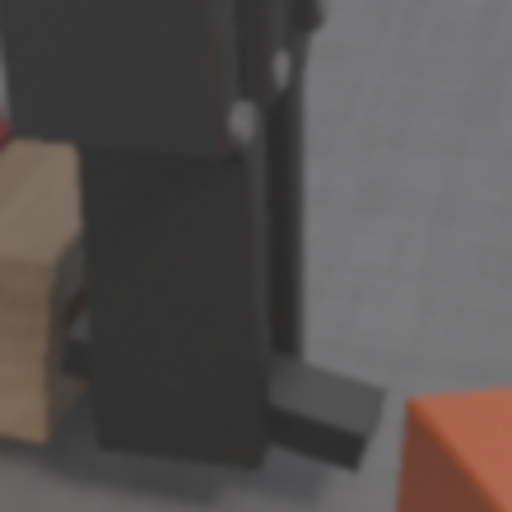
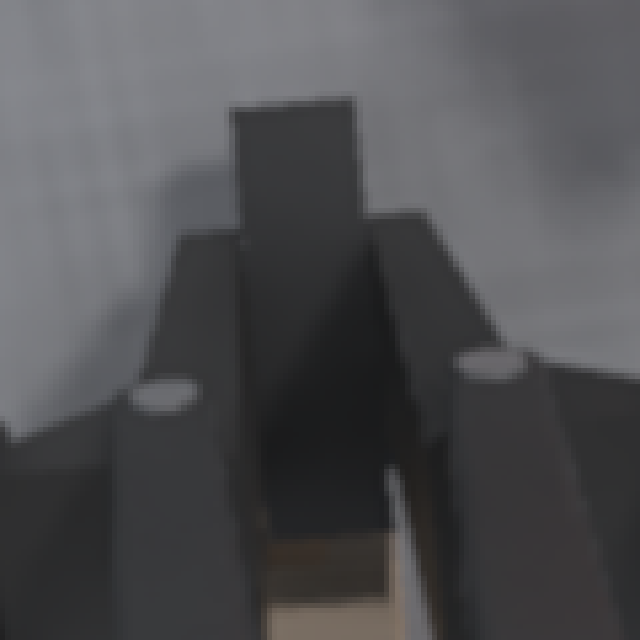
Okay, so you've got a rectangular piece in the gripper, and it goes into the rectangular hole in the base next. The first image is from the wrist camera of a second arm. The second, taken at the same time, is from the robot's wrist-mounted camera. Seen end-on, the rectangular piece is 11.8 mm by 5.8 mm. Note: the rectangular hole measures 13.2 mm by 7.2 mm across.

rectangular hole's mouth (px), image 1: (80, 309)
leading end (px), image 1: (77, 332)
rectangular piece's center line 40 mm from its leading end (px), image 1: (371, 430)
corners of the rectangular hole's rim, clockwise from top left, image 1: (97, 265), (95, 313), (63, 354), (65, 304)
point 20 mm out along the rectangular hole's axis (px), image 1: (226, 335)
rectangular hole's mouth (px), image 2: (257, 555)
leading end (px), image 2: (332, 531)
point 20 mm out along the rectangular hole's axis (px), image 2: (236, 348)
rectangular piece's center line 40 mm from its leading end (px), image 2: (291, 105)
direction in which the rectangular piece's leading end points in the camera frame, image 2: [0.09, 0.99, -0.06]
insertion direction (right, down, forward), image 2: [0.10, 0.99, 0.10]
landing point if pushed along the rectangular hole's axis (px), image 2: (333, 551)
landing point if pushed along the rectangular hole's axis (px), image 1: (63, 329)
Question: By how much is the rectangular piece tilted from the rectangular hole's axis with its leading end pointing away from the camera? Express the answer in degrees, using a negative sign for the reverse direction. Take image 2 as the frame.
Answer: -9.4
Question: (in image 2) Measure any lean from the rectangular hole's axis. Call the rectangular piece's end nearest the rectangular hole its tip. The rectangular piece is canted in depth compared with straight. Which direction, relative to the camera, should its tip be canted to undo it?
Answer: Away from the camera
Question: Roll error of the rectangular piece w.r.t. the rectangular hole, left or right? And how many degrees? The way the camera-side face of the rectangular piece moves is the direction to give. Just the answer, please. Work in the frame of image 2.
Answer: right, 4.3°
